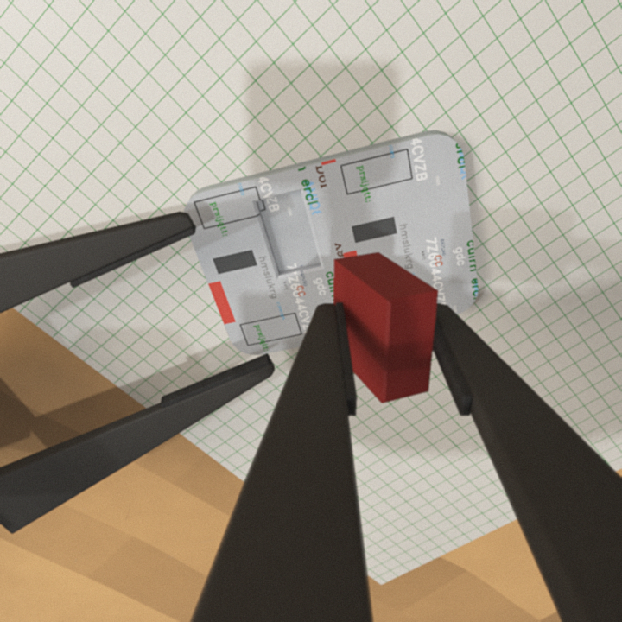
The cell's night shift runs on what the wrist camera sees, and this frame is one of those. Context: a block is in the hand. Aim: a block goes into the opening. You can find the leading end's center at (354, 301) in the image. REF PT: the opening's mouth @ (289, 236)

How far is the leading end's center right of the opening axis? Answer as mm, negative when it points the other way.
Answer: 19.4
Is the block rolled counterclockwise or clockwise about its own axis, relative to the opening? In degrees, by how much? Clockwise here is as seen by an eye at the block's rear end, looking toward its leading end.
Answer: clockwise, 14°
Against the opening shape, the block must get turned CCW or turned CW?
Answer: CCW
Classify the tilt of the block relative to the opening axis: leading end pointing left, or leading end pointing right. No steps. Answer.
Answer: left
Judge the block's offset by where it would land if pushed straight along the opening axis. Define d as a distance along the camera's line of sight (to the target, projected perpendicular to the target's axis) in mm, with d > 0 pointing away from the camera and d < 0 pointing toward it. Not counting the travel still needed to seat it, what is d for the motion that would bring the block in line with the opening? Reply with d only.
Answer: 5.1
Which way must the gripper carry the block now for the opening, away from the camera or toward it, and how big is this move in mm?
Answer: Away from the camera, 5.1 mm.
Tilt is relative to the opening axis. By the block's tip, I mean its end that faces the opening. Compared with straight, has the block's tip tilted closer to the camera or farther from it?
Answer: Farther from the camera.
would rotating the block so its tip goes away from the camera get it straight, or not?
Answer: no
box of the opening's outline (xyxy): [255, 191, 321, 276]
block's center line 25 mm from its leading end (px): (402, 343)
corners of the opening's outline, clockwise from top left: (255, 202), (300, 191), (321, 267), (278, 276)
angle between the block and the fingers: 22°
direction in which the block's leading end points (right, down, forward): [-0.37, -0.40, 0.84]
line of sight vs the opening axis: 24°
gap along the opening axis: 55.8 mm
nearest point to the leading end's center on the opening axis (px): (282, 318)
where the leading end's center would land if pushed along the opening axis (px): (344, 221)
